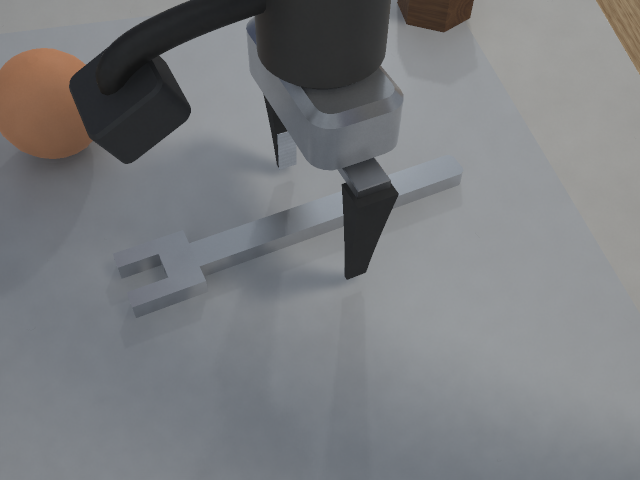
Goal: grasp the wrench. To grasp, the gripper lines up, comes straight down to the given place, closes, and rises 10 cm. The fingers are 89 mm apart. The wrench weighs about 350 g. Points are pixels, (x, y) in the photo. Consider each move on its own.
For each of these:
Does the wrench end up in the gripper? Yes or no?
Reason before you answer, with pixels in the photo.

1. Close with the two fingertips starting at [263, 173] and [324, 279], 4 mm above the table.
Way in: clear.
The fingers overlap it by 6 mm from their tips.
Width at the pads: 17 mm
Once gripped, the pads press on it head-on.
Weight: about 350 g
Center of mass: [286, 228], 5 mm horizontally from the middle of where it's gripped
The pads can hold that.
Answer: Yes

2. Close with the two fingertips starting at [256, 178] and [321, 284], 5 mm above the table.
Way in: clear.
The fingers overlap it by 6 mm from their tips.
Width at the pads: 17 mm
Once gripped, the pads press on it head-on.
Weight: about 350 g
Center of mass: [286, 228], 0 mm horizontally from the middle of where it's gripped
The pads can hold that.
Answer: Yes
